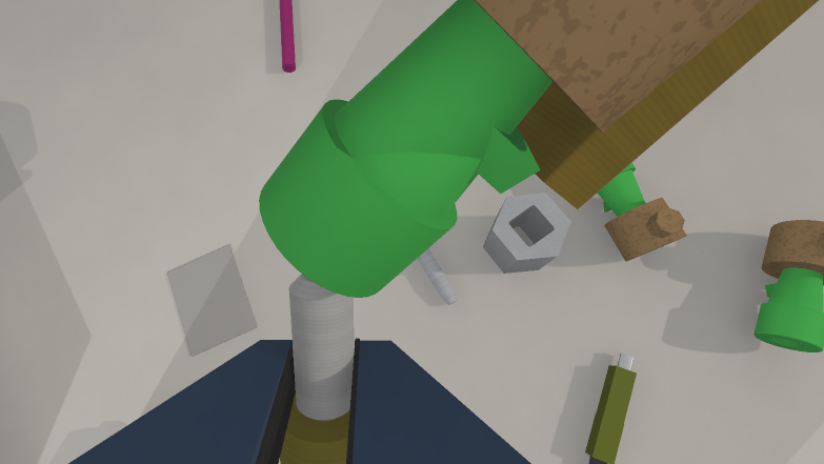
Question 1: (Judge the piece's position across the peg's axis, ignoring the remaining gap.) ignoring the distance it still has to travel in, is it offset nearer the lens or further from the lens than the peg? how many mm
nearer the lens, 4.0 mm
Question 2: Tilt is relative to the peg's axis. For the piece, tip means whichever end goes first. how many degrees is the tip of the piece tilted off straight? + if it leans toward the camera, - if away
-25°
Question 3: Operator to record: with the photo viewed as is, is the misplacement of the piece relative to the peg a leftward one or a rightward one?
Rightward
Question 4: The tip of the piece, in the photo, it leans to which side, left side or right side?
left
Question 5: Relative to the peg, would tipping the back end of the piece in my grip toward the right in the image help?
No
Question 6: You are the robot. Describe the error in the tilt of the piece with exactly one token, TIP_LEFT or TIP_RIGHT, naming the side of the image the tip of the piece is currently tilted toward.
TIP_LEFT
